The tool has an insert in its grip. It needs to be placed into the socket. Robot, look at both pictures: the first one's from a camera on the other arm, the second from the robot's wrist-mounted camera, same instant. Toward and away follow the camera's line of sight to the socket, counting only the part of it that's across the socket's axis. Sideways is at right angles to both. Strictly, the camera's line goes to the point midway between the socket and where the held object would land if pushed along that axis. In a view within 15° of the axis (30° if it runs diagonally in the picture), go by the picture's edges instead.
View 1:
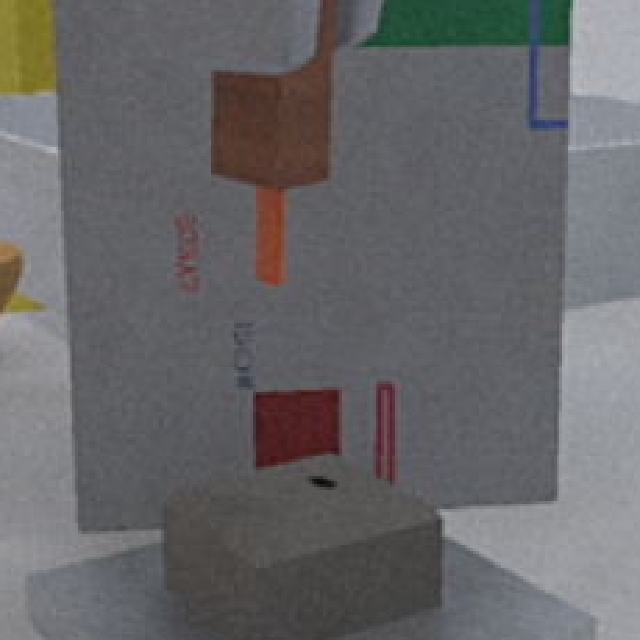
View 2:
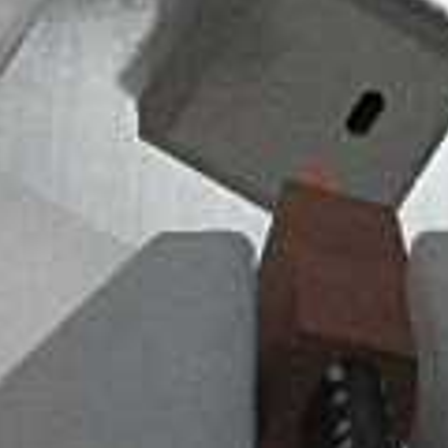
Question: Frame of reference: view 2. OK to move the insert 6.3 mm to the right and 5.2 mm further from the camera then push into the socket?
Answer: No. Swing the insert's rear end 5° to the right and 2° nearer to the camera, pivoting on its leading end. Turn it 16° clockwise, as seen from its rear end. Then make that move, and slide it straight in.

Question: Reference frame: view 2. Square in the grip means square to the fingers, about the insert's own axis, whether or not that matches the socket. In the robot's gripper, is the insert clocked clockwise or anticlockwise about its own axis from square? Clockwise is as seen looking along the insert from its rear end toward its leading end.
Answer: Clockwise
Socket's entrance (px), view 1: x=322, y=482
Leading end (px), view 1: x=268, y=281
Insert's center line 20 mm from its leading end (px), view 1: x=272, y=93
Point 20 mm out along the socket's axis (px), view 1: x=320, y=312
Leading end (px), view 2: x=310, y=187
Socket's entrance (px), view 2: x=365, y=113
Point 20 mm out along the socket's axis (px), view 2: x=405, y=191
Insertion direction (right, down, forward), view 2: [-0.10, -0.10, 0.99]
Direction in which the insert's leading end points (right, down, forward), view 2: [-0.03, -0.17, 0.98]
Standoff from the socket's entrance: 25.0 mm
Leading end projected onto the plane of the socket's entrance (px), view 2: x=276, y=90
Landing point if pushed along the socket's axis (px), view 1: x=272, y=503

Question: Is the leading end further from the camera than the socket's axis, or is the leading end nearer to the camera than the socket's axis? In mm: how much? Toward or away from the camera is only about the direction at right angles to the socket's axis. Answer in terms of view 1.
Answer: Nearer, 5.9 mm

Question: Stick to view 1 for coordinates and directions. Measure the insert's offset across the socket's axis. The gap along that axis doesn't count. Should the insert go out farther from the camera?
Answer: Yes
